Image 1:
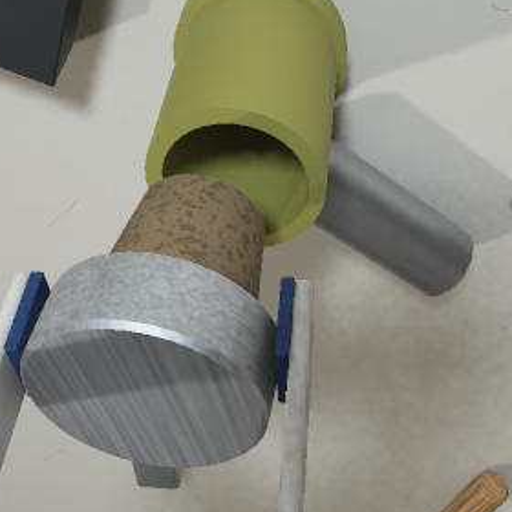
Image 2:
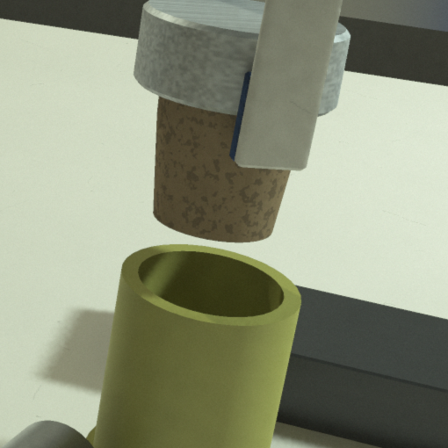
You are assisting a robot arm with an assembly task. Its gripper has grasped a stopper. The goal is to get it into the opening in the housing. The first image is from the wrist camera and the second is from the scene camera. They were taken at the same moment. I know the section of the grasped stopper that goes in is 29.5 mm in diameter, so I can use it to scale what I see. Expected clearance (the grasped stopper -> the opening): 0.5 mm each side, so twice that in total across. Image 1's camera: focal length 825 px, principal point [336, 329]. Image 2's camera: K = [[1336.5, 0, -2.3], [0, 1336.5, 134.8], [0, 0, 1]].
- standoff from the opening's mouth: 11.7 mm
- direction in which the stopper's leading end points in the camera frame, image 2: [-0.11, 0.96, 0.27]
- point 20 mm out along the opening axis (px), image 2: [227, 194]
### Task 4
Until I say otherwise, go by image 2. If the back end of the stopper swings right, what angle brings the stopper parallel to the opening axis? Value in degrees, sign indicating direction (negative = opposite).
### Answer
1
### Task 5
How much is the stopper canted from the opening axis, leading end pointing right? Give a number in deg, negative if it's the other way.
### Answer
1
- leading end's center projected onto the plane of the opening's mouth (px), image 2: [203, 271]
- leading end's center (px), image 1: [202, 223]
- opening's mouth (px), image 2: [210, 282]
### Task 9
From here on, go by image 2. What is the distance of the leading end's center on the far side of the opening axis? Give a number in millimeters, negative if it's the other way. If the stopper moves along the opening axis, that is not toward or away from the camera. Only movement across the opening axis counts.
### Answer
4.7
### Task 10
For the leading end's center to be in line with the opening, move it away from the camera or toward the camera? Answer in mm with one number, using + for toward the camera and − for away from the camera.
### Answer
4.7
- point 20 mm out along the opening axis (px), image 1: [222, 253]
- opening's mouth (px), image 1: [235, 184]
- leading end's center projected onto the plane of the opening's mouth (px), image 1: [211, 184]
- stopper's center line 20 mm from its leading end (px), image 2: [227, 129]
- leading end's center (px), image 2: [212, 220]
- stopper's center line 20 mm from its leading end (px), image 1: [178, 298]
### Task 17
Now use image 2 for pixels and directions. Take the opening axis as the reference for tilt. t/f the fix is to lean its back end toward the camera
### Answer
true
